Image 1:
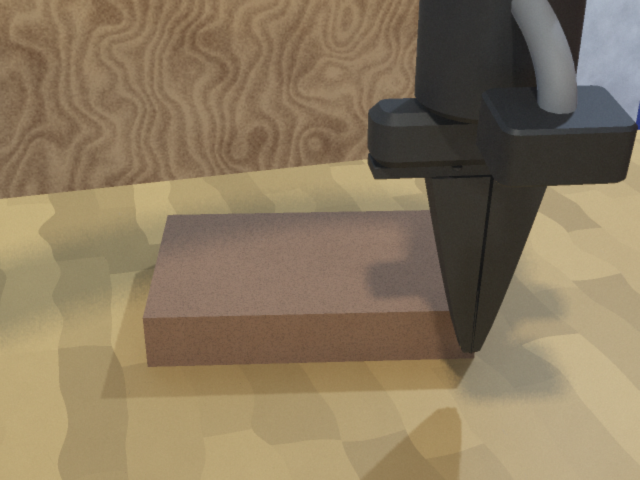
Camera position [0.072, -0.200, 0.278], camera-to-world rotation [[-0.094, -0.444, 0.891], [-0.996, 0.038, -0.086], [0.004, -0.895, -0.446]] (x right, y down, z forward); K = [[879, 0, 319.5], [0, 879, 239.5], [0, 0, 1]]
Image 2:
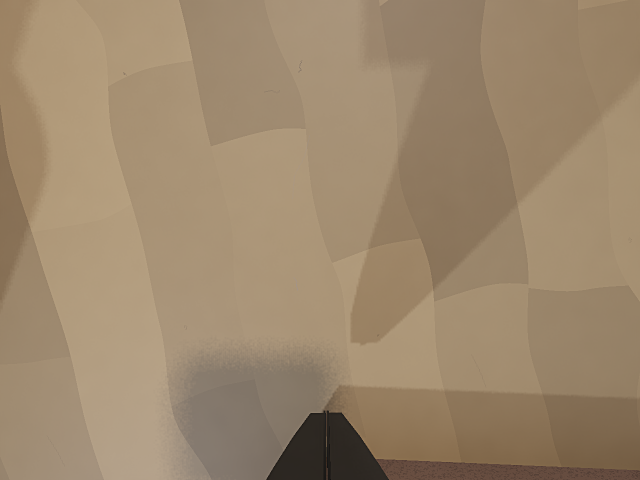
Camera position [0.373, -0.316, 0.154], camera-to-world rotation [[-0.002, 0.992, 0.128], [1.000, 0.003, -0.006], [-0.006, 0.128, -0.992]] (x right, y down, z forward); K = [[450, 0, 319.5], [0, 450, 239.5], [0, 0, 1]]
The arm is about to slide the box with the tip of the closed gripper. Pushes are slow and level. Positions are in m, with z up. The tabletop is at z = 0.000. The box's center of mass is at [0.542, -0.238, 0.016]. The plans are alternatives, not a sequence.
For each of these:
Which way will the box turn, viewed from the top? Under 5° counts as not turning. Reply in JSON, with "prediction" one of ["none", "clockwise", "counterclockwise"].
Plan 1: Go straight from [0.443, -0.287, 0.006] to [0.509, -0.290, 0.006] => {"prediction": "counterclockwise"}
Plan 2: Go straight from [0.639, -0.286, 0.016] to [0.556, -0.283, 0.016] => {"prediction": "clockwise"}
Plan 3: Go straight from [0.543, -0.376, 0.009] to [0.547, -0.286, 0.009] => {"prediction": "none"}
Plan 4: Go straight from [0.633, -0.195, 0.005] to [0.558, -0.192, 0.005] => {"prediction": "counterclockwise"}
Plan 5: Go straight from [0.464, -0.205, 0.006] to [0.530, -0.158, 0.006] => {"prediction": "clockwise"}
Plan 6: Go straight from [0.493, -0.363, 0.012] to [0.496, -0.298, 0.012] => {"prediction": "clockwise"}
